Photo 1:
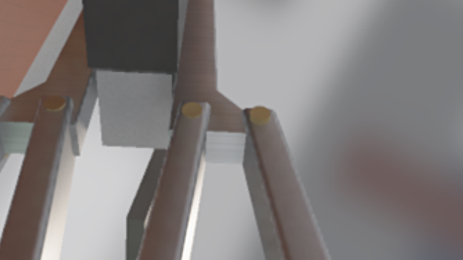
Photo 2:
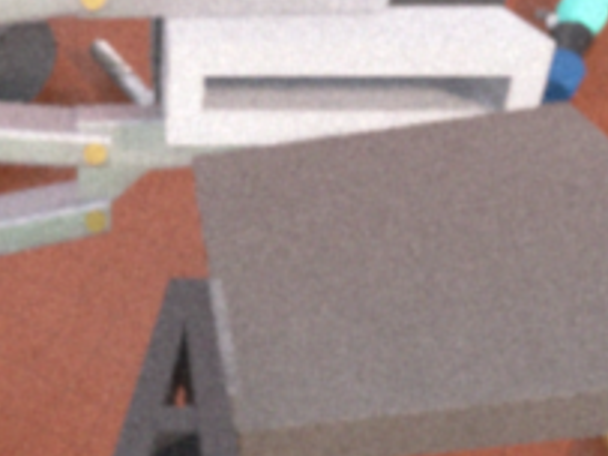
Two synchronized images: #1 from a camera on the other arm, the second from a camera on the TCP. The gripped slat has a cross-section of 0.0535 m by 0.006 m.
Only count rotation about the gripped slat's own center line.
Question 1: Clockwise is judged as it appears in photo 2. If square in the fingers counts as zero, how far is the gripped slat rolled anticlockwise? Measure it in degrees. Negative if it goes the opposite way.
9.0
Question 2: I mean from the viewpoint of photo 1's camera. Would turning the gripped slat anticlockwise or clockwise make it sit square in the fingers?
anticlockwise
